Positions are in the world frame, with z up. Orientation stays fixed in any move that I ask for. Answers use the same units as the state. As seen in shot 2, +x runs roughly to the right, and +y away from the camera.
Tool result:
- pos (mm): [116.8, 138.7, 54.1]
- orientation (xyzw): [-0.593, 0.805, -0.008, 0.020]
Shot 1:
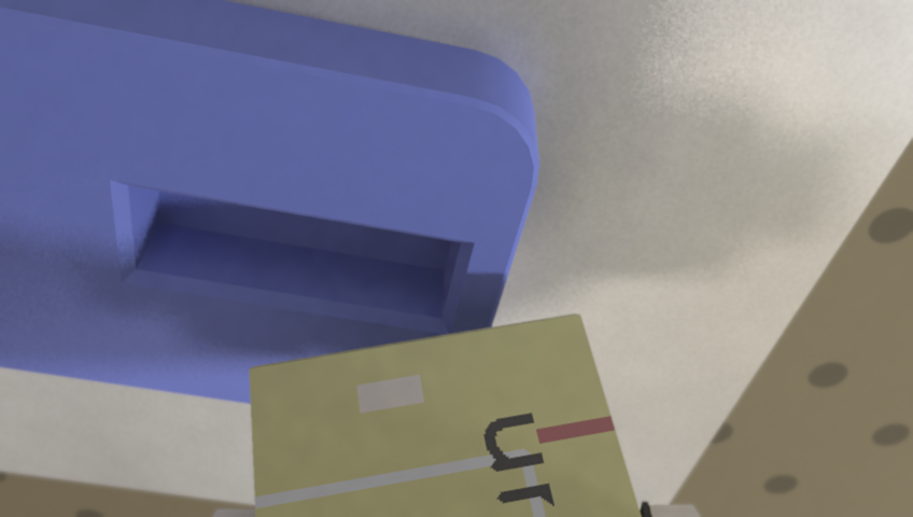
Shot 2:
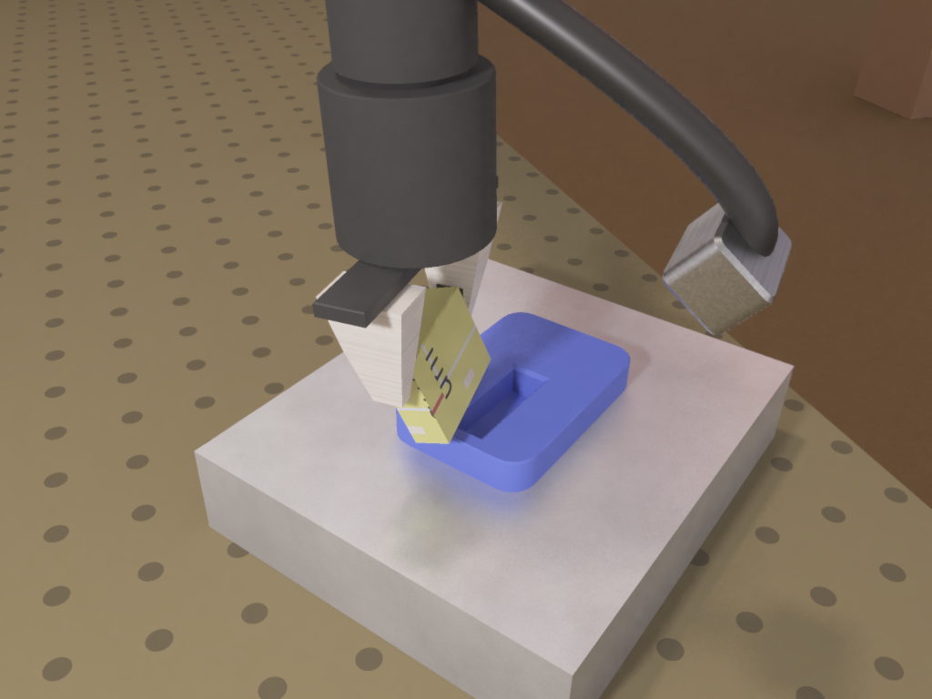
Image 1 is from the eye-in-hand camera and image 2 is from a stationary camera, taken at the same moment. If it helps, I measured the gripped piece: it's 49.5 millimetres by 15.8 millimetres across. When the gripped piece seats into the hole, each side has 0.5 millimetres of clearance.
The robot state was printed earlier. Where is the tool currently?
[116.8, 138.7, 54.1]
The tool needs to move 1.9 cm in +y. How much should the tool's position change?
[0.0, 19.0, 0.0]
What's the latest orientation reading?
[-0.593, 0.805, -0.008, 0.020]
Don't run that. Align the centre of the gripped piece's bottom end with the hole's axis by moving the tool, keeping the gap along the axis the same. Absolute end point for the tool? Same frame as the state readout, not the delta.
[134.2, 154.1, 54.1]
